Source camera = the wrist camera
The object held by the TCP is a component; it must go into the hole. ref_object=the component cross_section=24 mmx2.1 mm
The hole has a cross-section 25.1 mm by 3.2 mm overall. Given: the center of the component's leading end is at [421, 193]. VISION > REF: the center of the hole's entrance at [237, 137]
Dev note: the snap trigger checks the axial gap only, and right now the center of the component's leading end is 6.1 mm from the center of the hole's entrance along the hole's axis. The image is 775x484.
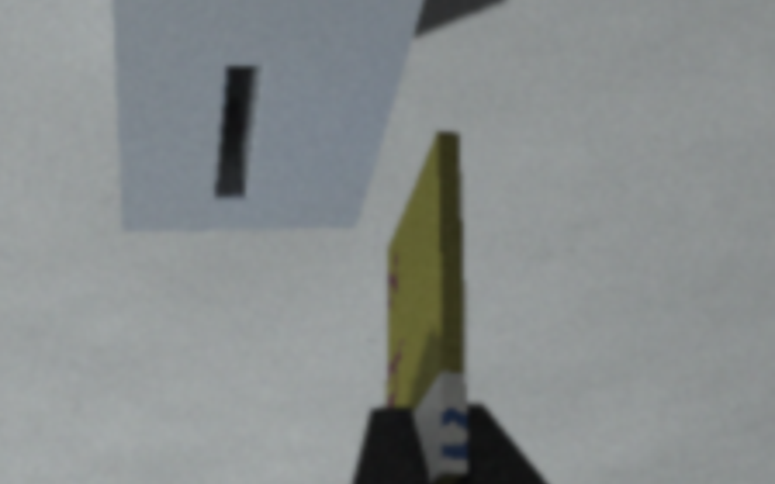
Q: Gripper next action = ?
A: Tilt the component's back end 6 deg to the right, pivoting on its leading end. Move the component 18 mm to the left and 4 mm toward the viewer. Then slide it straight in.
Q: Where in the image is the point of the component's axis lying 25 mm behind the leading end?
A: [421, 435]
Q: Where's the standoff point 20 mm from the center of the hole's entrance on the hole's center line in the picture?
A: [248, 324]
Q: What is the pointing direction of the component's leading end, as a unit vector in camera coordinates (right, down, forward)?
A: [0.11, -0.84, 0.54]
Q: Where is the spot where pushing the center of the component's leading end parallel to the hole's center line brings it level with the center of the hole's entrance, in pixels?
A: [413, 140]
